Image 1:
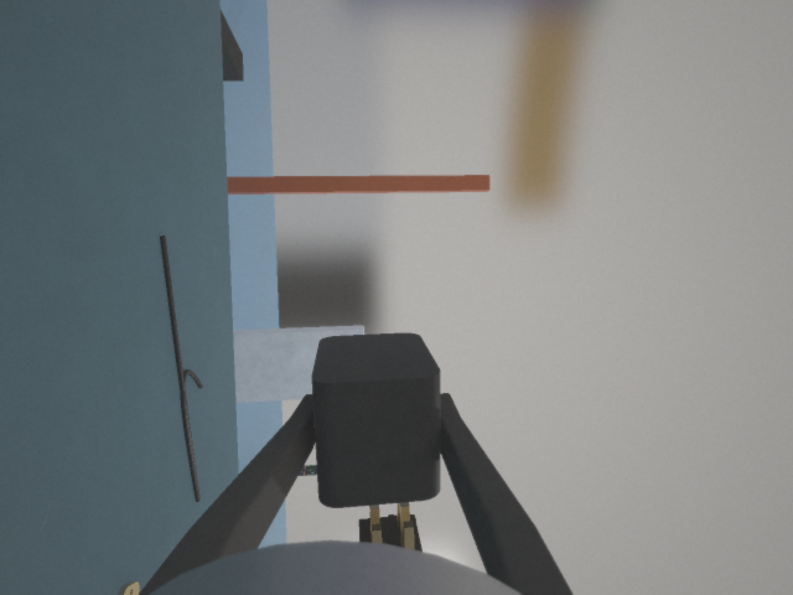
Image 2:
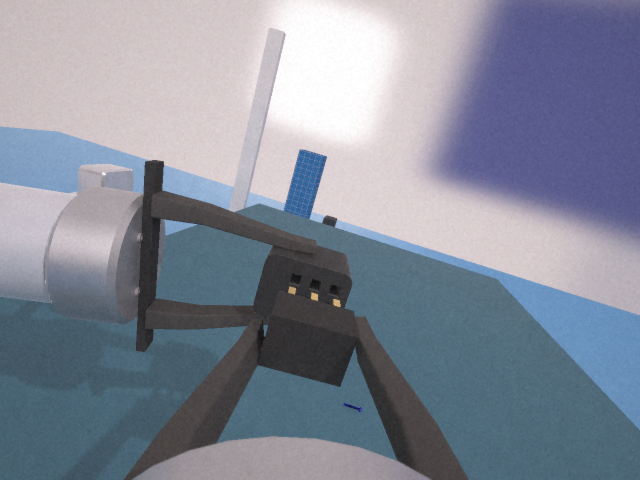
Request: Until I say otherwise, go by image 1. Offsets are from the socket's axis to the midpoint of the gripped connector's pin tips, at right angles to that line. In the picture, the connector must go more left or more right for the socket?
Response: More left

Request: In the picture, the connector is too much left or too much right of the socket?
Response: Too much right

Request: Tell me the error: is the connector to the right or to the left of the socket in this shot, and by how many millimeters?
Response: To the right, 2.7 millimeters
